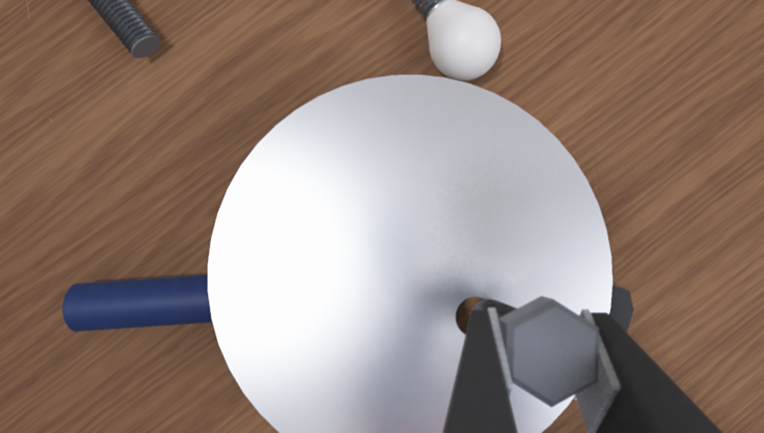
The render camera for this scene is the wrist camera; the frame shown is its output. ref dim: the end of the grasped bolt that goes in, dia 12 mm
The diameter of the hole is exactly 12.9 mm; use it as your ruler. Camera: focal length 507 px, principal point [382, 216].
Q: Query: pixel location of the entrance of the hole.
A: [475, 317]
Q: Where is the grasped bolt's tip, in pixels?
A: [489, 317]
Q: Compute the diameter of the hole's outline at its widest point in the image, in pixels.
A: 41 px
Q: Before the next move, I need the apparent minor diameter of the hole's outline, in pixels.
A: 40 px
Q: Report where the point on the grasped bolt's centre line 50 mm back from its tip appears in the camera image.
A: [543, 348]
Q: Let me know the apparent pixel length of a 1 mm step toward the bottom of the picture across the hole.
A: 3.2
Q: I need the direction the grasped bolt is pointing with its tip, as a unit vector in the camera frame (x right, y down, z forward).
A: [-0.02, 0.07, 1.00]
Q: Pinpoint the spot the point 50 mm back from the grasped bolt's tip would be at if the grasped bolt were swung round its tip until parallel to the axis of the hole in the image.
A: [541, 352]
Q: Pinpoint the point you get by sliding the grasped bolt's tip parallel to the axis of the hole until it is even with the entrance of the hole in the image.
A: [486, 316]
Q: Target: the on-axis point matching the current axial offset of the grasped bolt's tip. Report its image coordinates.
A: [477, 318]
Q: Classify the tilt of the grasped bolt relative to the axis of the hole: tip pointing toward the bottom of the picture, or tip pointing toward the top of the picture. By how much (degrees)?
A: Down, 1°
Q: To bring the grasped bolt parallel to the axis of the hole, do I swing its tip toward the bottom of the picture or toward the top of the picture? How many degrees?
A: Up, 1°
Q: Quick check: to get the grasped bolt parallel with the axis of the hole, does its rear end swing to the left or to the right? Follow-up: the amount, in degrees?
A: Left, 1°
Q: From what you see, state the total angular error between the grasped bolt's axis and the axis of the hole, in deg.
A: 1°
